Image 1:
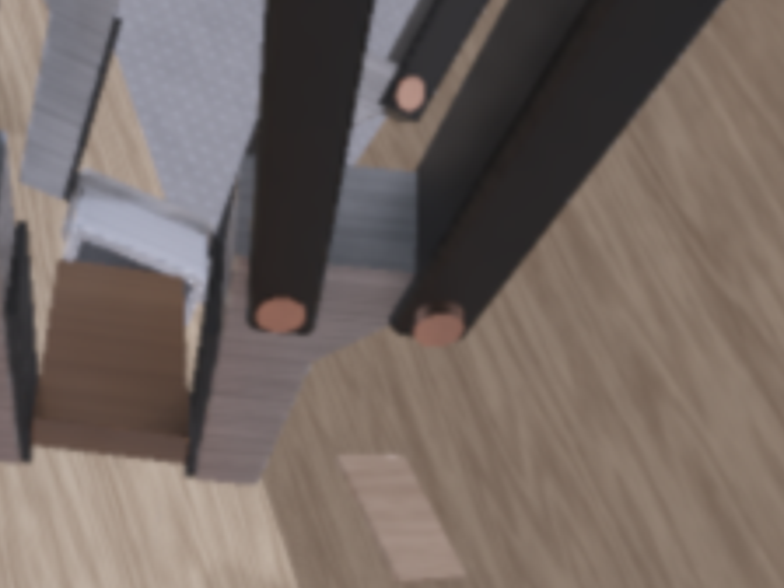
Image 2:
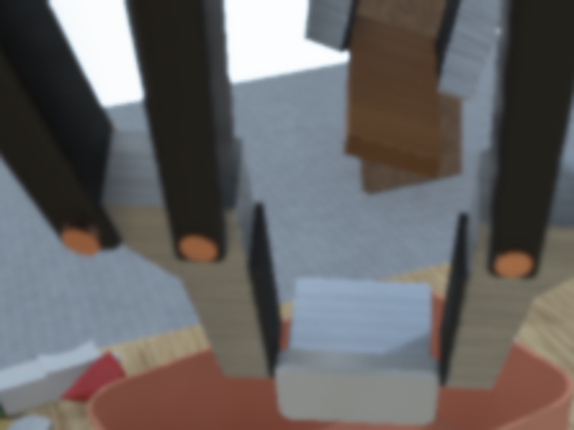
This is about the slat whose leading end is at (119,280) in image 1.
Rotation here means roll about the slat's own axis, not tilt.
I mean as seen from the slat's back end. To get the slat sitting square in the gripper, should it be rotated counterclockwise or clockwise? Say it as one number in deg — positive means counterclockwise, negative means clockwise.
+3

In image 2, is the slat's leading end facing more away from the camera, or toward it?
Toward

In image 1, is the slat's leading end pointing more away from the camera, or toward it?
Away
